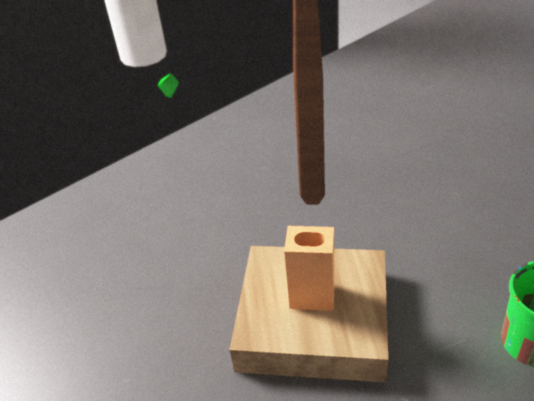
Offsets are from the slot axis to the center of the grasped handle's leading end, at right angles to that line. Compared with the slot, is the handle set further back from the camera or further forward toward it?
Further forward
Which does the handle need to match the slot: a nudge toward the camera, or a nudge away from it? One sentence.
It needs a nudge away from the camera.
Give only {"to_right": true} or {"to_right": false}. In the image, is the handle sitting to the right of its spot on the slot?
{"to_right": true}
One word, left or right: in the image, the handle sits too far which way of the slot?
right
